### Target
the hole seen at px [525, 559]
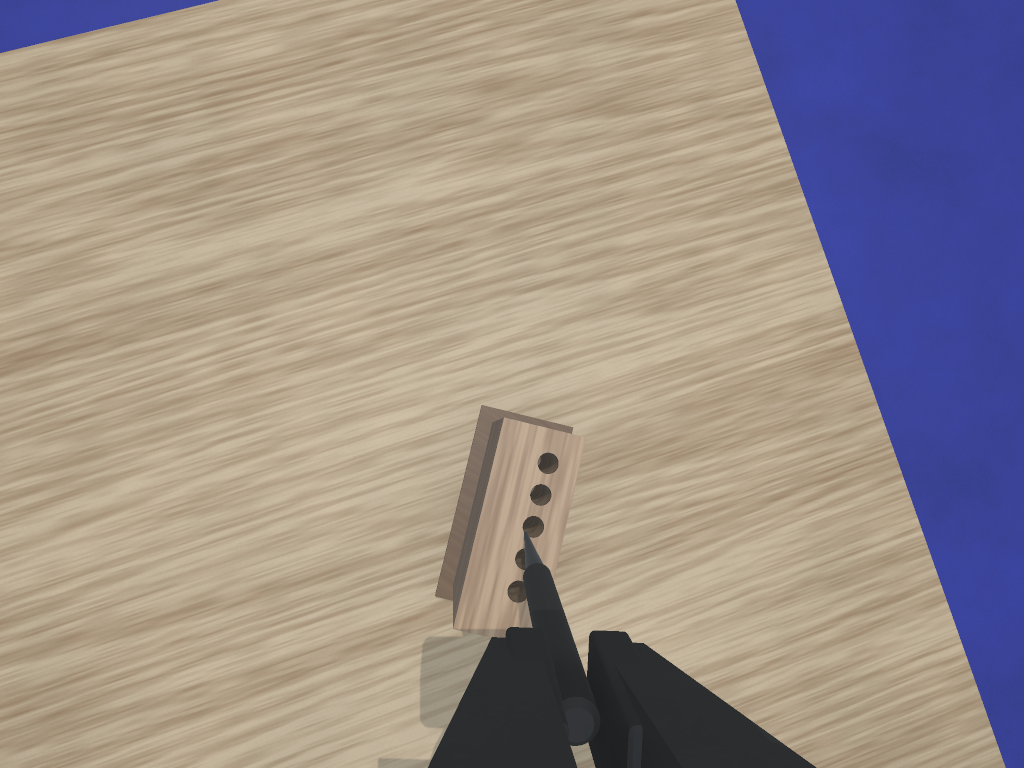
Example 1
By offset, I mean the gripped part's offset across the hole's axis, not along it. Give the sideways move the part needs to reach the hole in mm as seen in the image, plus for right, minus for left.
+0.8 mm
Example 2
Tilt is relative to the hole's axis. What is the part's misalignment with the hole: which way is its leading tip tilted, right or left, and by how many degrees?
Right, 2.6 degrees
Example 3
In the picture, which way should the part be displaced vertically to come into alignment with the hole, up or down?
Down
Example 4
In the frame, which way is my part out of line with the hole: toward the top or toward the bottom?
top
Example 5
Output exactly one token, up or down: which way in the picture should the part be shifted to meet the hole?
down
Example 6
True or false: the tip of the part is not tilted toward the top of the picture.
False
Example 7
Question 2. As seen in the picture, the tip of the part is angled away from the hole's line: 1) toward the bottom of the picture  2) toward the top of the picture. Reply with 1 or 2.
2
